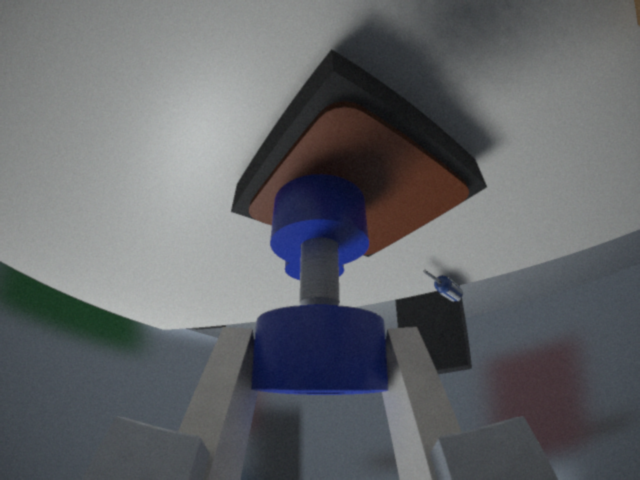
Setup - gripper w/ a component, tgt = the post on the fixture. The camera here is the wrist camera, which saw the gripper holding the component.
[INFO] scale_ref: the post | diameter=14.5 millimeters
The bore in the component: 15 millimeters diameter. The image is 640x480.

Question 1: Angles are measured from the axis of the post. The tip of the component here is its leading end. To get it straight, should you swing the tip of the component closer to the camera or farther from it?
closer

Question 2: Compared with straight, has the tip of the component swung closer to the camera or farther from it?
farther

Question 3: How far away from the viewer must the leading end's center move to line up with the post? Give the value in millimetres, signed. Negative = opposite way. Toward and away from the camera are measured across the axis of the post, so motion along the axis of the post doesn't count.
+12.4
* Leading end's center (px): (320, 325)
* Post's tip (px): (319, 308)
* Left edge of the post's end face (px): (304, 308)
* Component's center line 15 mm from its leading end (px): (319, 373)
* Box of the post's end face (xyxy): [304, 304, 334, 312]
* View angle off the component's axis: 75°
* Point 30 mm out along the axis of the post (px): (319, 393)
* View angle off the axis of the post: 74°
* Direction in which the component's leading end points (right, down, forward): [0.01, -0.84, 0.53]
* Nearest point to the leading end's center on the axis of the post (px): (319, 332)
